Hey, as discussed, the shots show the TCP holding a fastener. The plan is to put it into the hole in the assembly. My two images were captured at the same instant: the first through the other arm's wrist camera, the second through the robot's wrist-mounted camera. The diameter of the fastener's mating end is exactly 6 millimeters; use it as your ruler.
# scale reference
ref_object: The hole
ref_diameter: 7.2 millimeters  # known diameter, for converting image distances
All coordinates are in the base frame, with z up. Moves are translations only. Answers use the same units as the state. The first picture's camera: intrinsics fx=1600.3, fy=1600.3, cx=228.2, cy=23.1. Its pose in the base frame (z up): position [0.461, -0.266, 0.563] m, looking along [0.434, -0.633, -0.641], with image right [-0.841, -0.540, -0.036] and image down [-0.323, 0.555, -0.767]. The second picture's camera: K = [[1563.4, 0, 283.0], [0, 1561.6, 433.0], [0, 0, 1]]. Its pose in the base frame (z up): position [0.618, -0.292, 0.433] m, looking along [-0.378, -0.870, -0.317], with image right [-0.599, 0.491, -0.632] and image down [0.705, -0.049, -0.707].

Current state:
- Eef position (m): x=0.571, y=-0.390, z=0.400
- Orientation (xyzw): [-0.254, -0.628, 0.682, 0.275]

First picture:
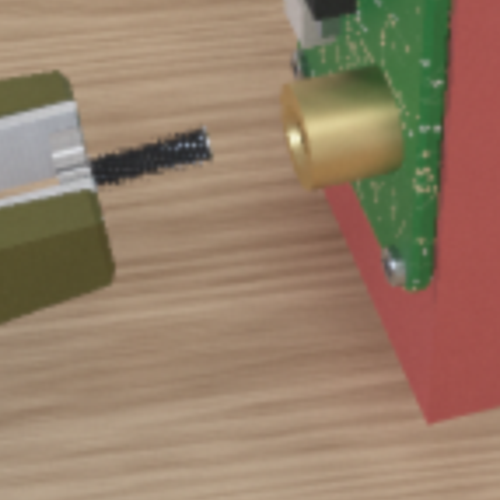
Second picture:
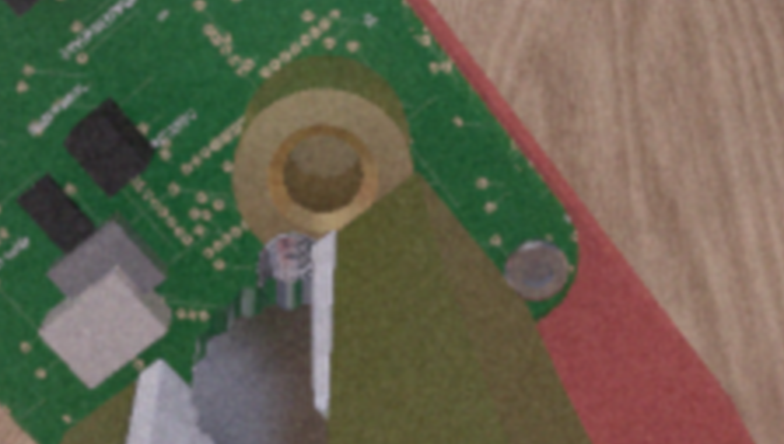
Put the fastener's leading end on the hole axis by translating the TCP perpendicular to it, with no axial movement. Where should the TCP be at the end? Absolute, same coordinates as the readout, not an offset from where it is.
x=0.568, y=-0.387, z=0.401

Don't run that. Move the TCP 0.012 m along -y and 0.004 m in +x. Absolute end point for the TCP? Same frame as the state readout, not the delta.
x=0.575, y=-0.402, z=0.400
